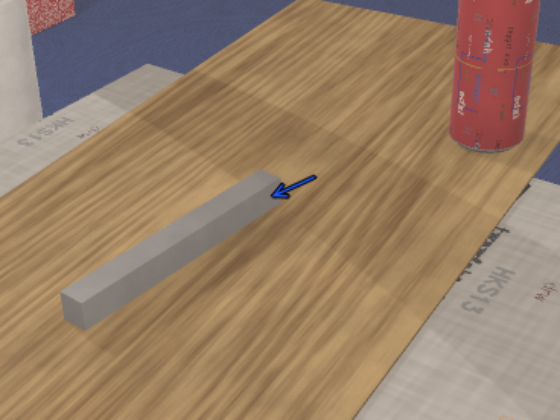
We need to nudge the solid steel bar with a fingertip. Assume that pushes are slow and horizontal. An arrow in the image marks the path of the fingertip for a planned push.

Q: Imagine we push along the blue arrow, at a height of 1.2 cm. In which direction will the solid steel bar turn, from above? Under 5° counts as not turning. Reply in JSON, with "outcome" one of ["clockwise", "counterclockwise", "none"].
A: {"outcome": "none"}
